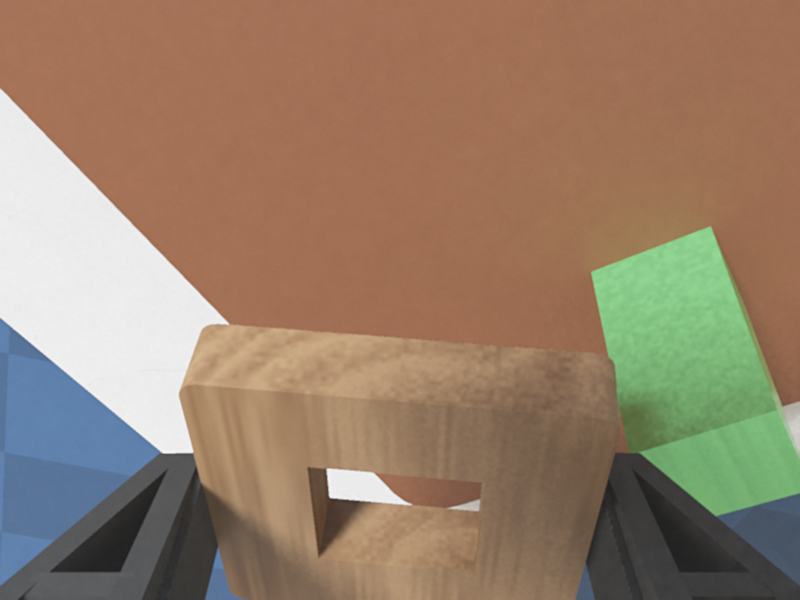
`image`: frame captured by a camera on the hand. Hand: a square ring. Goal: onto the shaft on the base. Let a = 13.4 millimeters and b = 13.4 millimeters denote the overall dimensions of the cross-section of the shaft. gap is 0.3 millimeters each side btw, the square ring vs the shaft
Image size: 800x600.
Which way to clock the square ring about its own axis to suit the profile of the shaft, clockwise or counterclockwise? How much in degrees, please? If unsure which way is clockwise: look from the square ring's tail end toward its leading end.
Counterclockwise, 29.4 deg

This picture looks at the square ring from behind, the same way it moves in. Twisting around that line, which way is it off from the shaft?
Clockwise.

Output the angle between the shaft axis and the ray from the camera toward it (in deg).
56.1 deg

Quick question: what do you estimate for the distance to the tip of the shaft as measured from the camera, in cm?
9.4 cm

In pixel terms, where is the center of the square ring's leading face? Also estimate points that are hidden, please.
[404, 460]

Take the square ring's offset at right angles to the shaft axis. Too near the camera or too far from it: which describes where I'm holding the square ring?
Too near the camera.

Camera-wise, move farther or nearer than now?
Farther

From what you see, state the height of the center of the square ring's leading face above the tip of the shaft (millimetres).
2 mm

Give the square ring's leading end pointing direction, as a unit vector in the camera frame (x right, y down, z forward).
[0.11, -0.70, 0.71]

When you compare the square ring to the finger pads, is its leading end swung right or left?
Right

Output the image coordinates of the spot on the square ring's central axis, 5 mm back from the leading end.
[398, 508]

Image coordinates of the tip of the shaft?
[722, 472]
